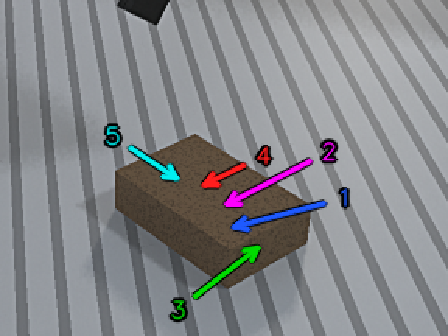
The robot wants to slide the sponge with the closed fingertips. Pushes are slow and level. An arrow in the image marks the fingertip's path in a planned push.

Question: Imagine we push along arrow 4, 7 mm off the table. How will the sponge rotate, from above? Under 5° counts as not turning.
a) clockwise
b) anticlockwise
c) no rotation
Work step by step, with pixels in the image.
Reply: The push goes from (243, 165) to (204, 184).
In the image, it goes mostly left.
The center of mass is at (210, 206). Projected to the push's height, it's at (210, 214).
The push's line passes above the center of mass.
Pushing left, above the center of mass, turns it counterclockwise.
Answer: b
